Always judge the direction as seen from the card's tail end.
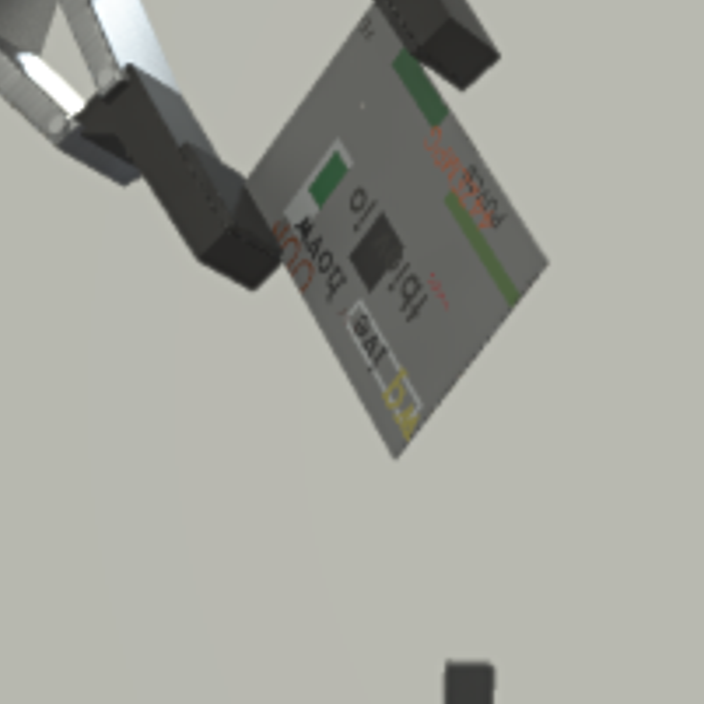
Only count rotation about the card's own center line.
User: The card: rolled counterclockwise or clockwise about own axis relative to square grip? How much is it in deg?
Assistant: clockwise, 14°
